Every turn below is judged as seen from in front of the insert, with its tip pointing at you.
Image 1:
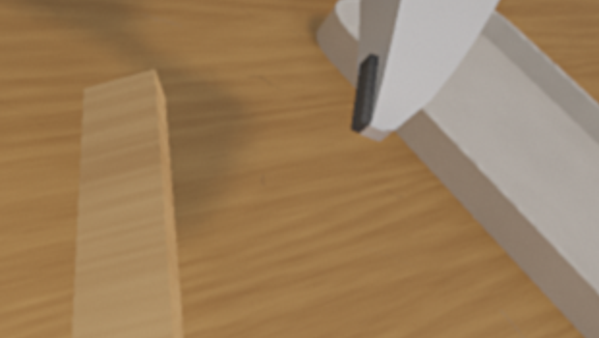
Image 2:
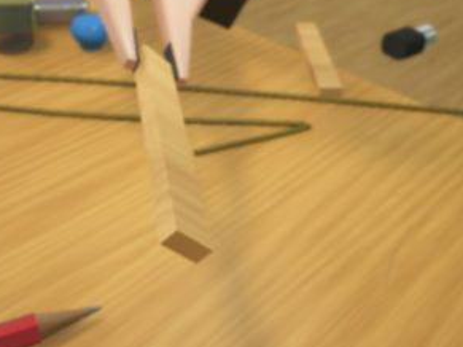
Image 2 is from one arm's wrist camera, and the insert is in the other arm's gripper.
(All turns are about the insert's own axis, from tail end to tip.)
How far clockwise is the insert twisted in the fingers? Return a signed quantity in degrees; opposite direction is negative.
17.0
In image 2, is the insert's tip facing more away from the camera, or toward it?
Toward
